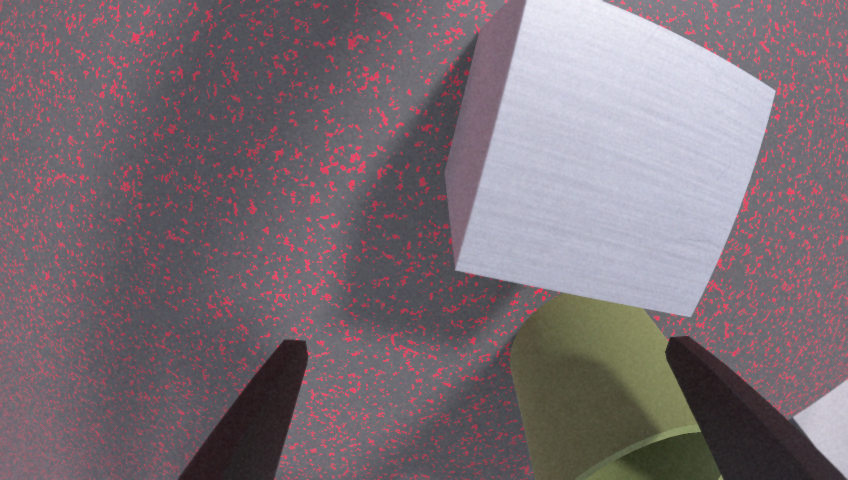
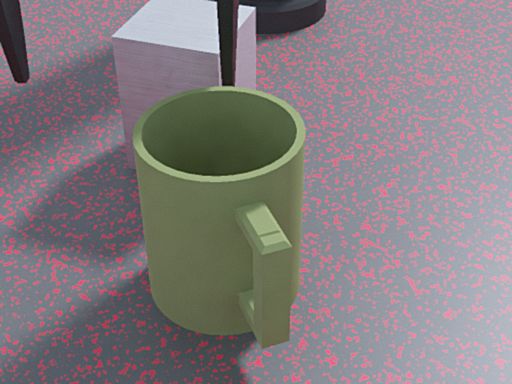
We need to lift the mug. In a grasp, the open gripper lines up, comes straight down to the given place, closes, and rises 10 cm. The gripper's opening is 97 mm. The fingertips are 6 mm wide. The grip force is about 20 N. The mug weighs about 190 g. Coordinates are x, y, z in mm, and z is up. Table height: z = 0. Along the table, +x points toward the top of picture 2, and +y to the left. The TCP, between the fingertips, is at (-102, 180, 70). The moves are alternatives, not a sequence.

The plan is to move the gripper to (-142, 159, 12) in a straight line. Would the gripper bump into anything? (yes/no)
yes

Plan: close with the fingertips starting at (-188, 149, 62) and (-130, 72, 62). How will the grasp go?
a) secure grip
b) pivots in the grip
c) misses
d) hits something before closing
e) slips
d

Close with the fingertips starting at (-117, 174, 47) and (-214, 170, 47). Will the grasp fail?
Yes

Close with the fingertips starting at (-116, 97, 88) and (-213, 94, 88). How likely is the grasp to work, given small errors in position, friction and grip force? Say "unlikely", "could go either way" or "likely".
unlikely

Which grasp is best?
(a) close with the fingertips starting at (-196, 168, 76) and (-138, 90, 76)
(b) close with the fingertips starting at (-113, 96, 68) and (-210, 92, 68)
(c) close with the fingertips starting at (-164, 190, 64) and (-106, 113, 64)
(a)

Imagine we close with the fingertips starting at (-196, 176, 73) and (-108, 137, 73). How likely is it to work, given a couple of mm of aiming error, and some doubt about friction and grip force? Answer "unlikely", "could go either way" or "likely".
unlikely

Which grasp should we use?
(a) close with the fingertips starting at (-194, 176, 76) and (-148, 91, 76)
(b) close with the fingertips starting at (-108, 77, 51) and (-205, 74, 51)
(a)
